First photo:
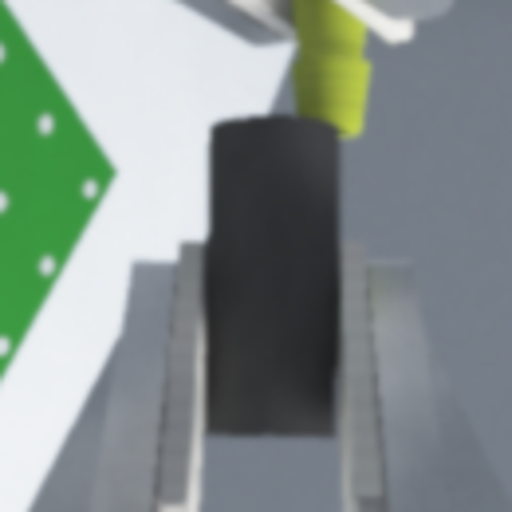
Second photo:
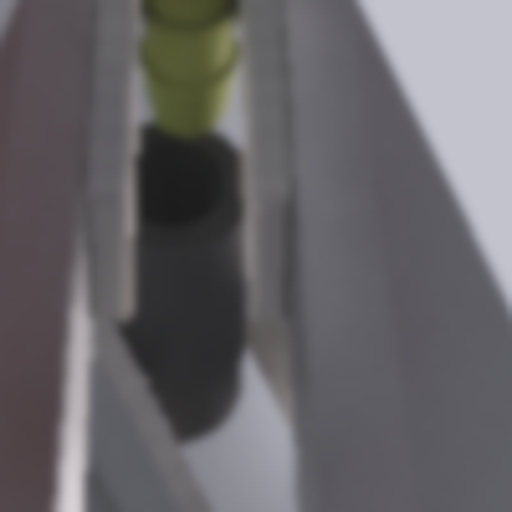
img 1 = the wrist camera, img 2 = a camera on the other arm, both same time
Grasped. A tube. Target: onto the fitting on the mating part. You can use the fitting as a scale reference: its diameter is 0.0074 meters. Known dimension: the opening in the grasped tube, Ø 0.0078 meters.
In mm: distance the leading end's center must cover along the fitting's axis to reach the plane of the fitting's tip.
0.6 mm
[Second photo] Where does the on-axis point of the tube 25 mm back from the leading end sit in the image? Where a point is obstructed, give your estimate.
[170, 362]
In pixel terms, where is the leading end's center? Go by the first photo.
[274, 127]
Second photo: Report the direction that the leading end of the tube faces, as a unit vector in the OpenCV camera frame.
[0.01, -0.65, -0.76]
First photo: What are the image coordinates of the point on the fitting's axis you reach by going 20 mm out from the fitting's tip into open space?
[328, 347]
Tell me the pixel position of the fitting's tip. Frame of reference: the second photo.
[188, 103]
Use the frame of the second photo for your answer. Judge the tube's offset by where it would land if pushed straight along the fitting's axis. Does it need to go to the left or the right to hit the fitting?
right
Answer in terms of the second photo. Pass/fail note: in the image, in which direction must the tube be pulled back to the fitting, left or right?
Right
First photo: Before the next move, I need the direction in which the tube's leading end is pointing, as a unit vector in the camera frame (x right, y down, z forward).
[0.02, -1.00, 0.07]
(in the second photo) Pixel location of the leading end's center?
[171, 182]
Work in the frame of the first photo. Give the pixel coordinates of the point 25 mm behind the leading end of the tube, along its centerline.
[269, 406]
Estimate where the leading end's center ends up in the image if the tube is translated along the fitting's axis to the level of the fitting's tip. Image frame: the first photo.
[274, 121]
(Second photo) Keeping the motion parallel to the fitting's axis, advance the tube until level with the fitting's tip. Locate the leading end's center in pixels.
[170, 178]
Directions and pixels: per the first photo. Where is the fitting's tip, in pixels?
[329, 131]
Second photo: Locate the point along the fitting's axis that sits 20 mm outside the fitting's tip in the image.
[188, 253]
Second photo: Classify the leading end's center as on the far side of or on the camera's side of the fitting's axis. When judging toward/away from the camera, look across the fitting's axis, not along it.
camera's side
